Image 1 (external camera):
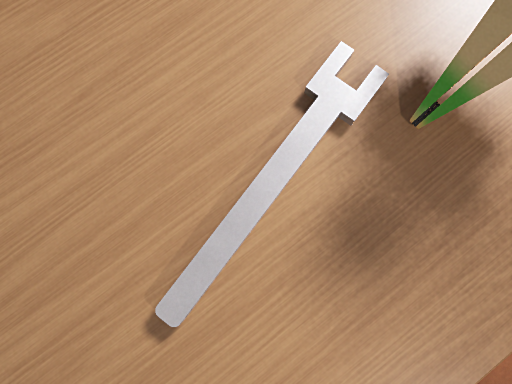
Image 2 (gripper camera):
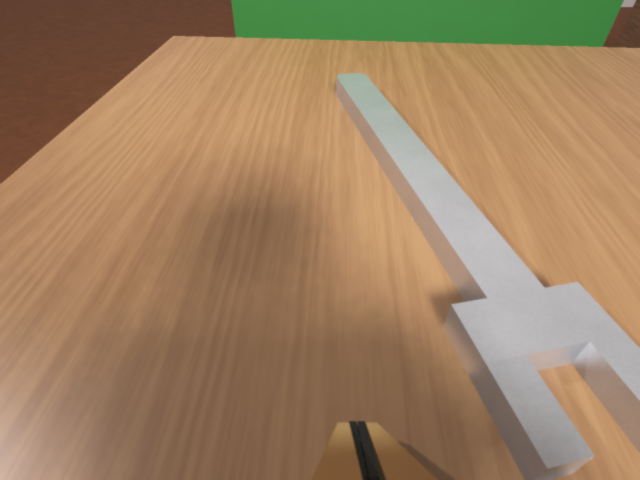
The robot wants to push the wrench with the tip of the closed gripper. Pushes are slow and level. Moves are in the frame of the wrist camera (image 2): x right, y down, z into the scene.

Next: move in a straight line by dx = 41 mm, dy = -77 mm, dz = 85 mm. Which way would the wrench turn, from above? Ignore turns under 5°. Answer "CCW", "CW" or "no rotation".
no rotation
